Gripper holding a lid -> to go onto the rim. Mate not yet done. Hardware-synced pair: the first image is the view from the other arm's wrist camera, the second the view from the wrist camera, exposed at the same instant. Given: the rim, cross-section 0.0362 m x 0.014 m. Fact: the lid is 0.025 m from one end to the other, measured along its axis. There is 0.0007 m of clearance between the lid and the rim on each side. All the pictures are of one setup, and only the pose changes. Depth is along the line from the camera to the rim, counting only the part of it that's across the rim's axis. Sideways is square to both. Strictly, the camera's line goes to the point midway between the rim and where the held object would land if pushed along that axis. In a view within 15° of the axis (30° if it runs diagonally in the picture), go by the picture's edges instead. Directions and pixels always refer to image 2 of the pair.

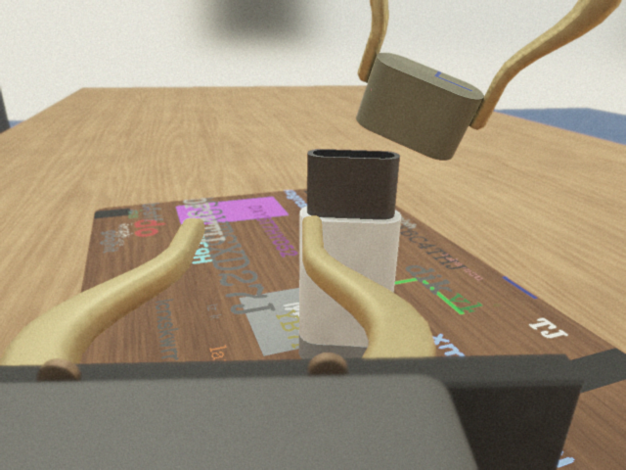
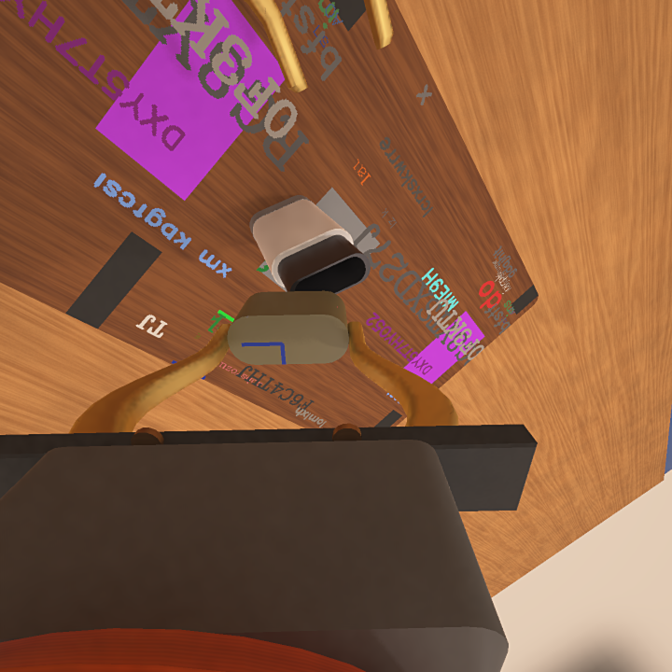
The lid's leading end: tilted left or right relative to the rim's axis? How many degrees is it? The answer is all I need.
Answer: Right, 12°
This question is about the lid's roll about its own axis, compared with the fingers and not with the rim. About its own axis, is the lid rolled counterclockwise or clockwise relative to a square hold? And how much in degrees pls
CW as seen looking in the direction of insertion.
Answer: 0°
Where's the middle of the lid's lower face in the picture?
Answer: (295, 313)
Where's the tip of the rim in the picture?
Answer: (331, 281)

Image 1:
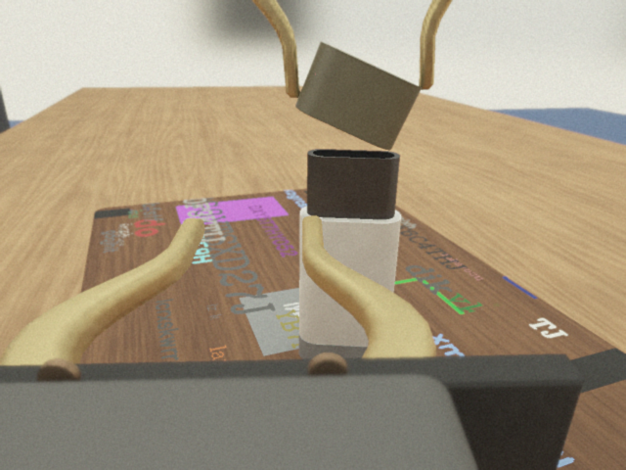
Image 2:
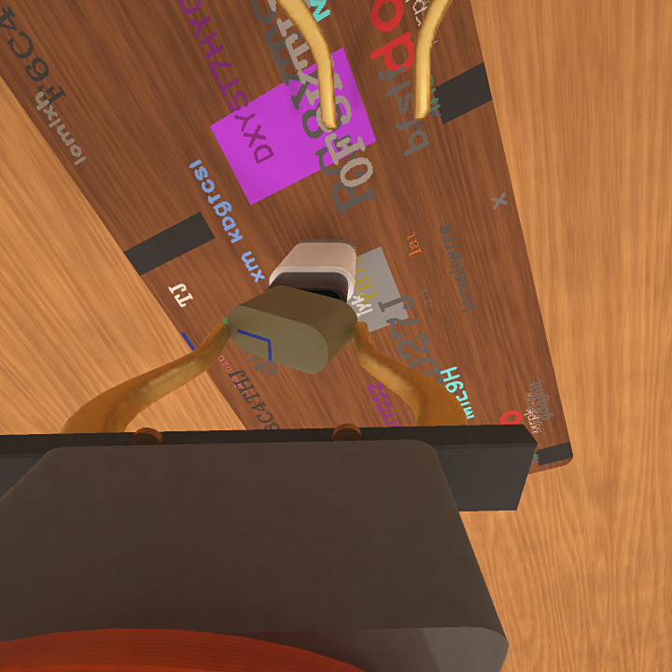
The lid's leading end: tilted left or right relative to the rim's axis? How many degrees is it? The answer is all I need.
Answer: Right, 20°
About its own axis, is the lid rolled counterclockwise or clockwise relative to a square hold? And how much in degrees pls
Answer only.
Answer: Clockwise, 5°
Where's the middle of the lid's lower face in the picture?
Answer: (310, 313)
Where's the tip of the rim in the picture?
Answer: (303, 304)

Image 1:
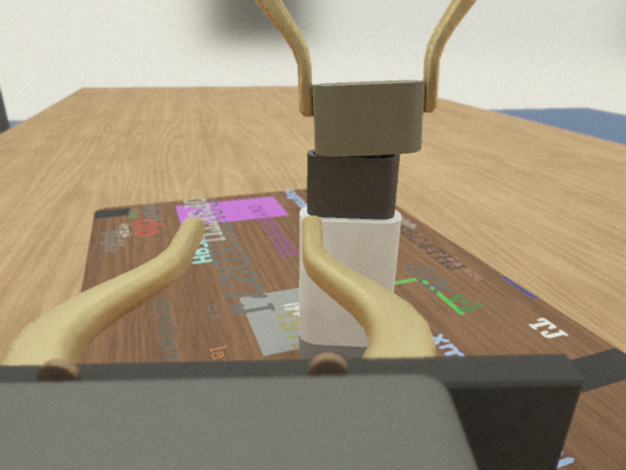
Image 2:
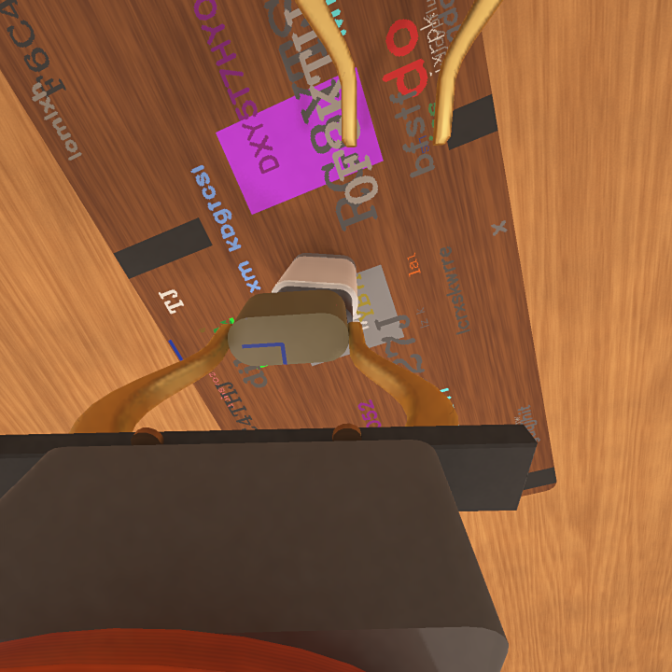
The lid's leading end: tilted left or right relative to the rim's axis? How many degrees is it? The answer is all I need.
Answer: Left, 4°
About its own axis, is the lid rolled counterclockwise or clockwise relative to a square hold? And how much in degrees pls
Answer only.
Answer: Counterclockwise, 3°
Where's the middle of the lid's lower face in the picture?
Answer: (295, 313)
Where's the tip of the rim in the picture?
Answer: (308, 320)
